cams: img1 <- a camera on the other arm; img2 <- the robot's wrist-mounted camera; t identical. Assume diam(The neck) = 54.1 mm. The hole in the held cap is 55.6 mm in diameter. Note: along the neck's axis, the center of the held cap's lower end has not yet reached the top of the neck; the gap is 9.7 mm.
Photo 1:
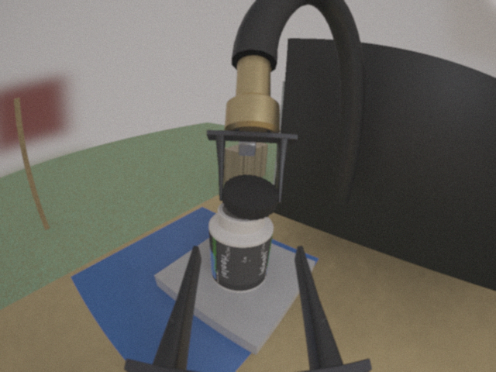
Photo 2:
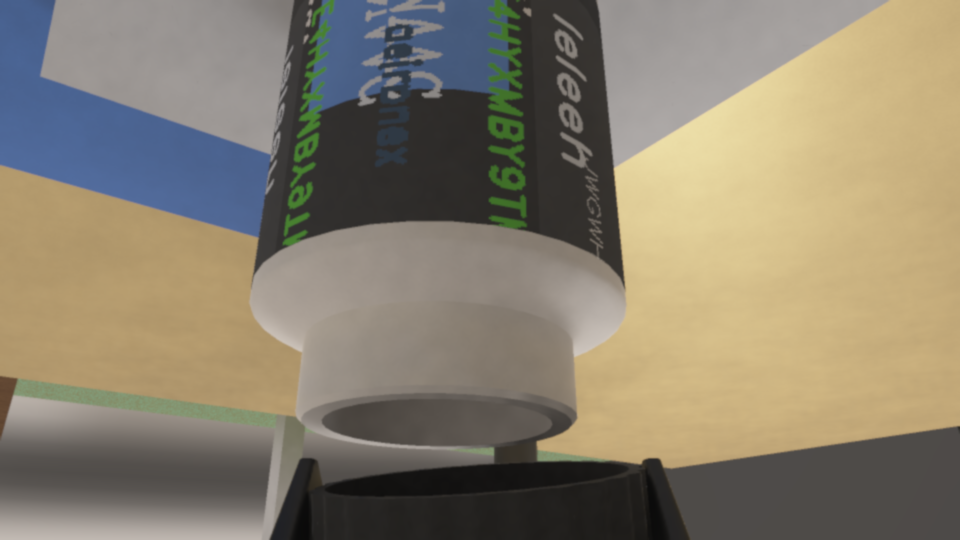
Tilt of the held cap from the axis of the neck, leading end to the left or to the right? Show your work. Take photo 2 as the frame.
Leading end at (477, 476)
10 mm back along its center line: (481, 532)
If it were straight, that would be at (477, 533)
The difference has a component of 4.0 px to the right
At about 5.51 px/mm, that's 4.0 / 5.51 = 0.7 mm
Its rear end leans asin(0.7 / 10) = 4° that way, so its leading end points to the left
=> Left
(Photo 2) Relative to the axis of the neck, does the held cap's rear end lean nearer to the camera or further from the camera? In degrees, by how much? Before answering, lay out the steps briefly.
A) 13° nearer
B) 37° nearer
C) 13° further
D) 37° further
If it were straight, the held cap would be seen about 82° from end-on
It's seen about 95° from end-on
Its rear end leans 95 - 82 = 13° further from the camera, so its leading end points nearer to the camera
=> C
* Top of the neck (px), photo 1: (242, 208)
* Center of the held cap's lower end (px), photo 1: (249, 200)
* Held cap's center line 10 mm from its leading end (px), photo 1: (250, 193)
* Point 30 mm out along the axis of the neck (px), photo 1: (243, 184)
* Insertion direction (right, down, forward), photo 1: [-0.06, 0.91, 0.42]
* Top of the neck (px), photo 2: (437, 426)
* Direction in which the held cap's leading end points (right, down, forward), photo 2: [-0.07, -0.98, 0.20]
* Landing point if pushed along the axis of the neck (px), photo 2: (477, 424)
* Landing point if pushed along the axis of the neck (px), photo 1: (248, 208)
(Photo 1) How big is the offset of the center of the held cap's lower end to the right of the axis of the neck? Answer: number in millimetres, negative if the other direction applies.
7.6
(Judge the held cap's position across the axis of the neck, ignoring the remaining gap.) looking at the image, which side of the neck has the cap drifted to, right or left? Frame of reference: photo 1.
right
